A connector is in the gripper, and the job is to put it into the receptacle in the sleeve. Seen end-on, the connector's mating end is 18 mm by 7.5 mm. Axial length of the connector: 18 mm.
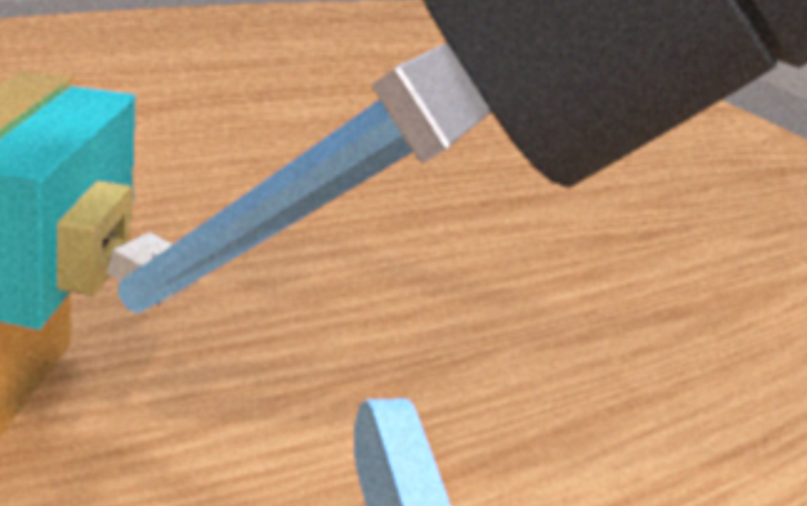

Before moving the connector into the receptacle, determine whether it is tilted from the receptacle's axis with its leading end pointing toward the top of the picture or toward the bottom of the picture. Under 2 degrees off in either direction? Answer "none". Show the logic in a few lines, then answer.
Leading end at [128, 252]
10 mm back along its center line: [157, 269]
If it were straight, that would be at [163, 258]
The difference has a component of 11.2 px toward the bottom of the picture
At about 3.72 px/mm, that's 11.2 / 3.72 = 3.0 mm
Its back end leans asin(3.0 / 10) = 17° that way, so its leading end points toward the top of the picture
Answer: Up

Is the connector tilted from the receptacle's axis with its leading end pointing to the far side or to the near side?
Far side

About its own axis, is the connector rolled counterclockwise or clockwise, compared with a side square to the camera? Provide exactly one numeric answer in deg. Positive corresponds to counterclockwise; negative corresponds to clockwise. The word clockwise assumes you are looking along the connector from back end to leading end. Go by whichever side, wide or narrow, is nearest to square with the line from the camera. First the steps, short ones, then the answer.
Across its leading end, its midline runs from [124, 263] to [131, 240]
Square to the camera, that would run from [121, 264] to [134, 240]
So it's rolled about 30° counterclockwise
Answer: 30
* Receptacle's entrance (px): [113, 239]
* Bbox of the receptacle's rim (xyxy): [101, 213, 124, 267]
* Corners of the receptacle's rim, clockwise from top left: [124, 213], [123, 239], [101, 267], [102, 240]
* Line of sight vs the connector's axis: 66 degrees
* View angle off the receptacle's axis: 73 degrees
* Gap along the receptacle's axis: 3.2 mm
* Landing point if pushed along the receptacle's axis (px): [117, 250]
